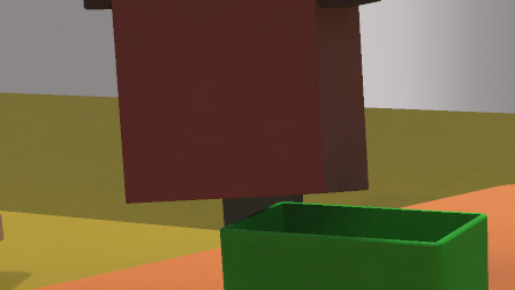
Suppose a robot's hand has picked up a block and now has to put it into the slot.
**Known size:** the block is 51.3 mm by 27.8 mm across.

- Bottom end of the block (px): (248, 196)
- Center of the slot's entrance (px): (354, 221)
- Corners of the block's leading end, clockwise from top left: (125, 203), (180, 199), (368, 189), (325, 193)
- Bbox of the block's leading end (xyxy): [125, 189, 368, 203]
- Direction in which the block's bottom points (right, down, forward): [0.06, 0.99, 0.11]
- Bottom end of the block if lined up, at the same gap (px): (353, 202)
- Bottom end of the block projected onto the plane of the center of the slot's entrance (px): (249, 215)

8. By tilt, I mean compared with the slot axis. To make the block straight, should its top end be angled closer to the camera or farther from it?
It should be angled closer to the camera.

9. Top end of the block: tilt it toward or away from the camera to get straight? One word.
toward

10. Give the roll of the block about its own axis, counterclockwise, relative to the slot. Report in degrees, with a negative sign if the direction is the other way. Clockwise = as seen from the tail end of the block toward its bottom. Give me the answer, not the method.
4

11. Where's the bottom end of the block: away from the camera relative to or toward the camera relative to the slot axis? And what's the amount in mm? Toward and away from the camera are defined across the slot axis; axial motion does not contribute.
Away, 12 mm

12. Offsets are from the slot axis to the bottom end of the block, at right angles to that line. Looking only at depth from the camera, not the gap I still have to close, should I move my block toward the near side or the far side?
Toward the near side.

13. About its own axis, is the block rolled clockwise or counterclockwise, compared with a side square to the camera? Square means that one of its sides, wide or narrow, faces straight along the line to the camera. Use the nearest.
Clockwise

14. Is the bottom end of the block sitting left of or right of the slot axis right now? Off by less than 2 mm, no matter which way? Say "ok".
Left
